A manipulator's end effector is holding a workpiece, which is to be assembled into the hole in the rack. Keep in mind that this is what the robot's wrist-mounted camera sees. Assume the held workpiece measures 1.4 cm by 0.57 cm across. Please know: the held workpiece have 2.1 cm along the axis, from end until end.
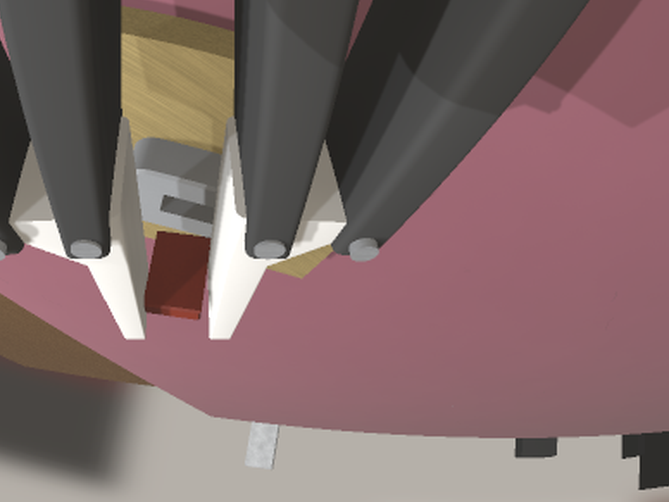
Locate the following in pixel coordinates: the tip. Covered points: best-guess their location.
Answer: (184, 238)

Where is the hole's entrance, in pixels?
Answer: (190, 210)

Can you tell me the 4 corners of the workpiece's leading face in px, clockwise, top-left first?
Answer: (159, 230), (209, 237), (208, 246), (160, 239)

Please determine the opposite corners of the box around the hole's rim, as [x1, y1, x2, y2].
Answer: [159, 194, 222, 225]

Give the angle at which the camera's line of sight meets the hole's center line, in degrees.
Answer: 56 deg

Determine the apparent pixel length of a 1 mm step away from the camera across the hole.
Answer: 1.9

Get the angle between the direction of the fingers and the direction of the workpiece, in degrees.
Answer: 92 deg

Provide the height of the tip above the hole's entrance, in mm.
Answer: 11.7 mm

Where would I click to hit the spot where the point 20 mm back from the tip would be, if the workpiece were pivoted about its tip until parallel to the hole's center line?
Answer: (169, 308)

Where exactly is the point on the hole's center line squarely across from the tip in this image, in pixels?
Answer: (182, 245)

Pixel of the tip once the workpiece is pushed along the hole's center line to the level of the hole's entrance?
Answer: (192, 202)

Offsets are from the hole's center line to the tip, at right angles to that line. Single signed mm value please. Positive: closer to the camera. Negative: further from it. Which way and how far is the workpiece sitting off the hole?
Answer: 4.0

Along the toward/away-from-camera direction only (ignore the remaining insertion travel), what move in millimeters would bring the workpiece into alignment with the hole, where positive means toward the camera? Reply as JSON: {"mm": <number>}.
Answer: {"mm": -4.0}

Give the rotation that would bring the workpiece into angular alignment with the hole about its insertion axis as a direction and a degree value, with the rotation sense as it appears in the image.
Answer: clockwise 10 deg
